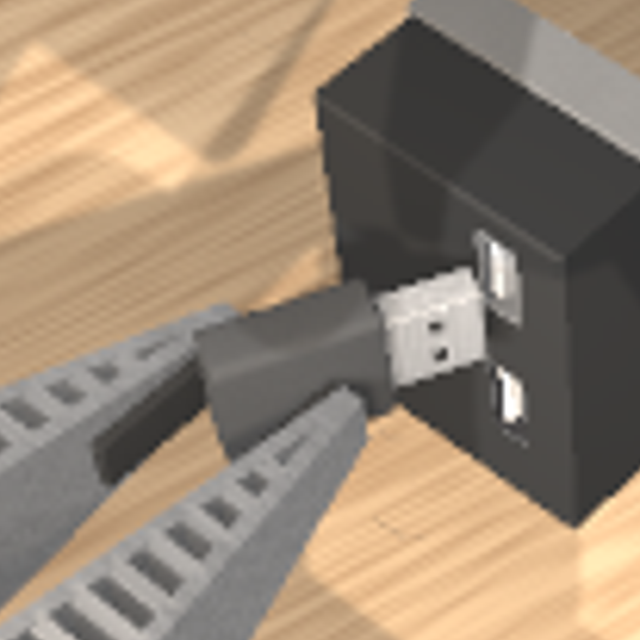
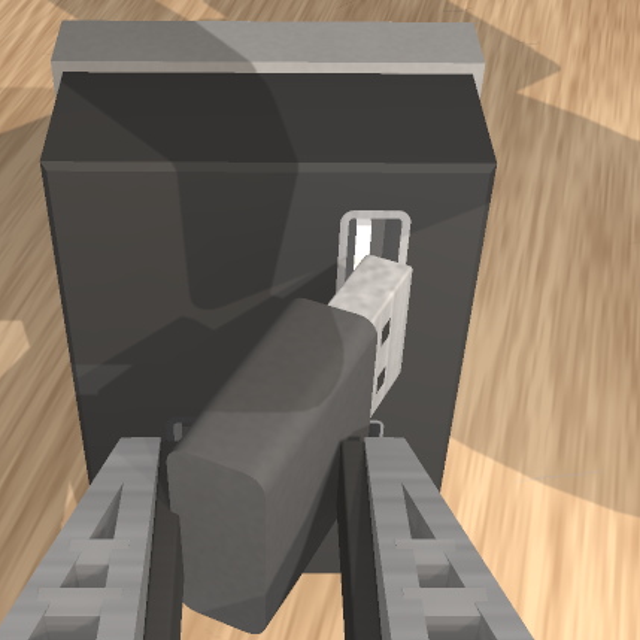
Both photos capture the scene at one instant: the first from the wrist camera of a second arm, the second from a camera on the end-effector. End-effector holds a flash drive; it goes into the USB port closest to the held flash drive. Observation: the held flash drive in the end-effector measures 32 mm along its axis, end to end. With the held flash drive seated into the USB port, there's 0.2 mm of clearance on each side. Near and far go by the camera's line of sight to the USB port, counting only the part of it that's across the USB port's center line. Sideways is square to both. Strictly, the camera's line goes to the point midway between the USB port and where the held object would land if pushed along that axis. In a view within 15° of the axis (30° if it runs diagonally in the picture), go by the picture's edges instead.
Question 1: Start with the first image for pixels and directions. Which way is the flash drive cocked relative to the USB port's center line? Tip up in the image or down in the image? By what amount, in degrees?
down, 23 degrees

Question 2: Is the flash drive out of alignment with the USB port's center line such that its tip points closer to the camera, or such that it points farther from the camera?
closer
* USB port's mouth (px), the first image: (498, 278)
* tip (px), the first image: (478, 312)
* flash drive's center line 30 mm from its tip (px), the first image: (230, 393)
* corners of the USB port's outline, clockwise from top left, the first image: (480, 234), (511, 255), (516, 321), (486, 301)
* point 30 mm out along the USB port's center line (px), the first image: (316, 437)
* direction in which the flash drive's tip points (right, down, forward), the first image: [0.91, -0.30, 0.28]
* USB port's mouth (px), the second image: (370, 275)
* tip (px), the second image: (384, 314)
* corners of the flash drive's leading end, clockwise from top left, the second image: (366, 252), (413, 265), (401, 372), (357, 359)
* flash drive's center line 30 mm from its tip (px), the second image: (232, 529)
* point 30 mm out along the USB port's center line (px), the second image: (396, 506)
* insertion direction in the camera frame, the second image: [0.00, -0.74, 0.67]
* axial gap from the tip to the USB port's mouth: 4.6 mm
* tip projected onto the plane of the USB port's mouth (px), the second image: (380, 285)
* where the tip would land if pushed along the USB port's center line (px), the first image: (505, 288)

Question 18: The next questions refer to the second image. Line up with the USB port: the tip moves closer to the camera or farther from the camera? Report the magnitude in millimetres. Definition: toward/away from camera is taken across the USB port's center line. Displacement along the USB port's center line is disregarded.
closer, 1.2 mm
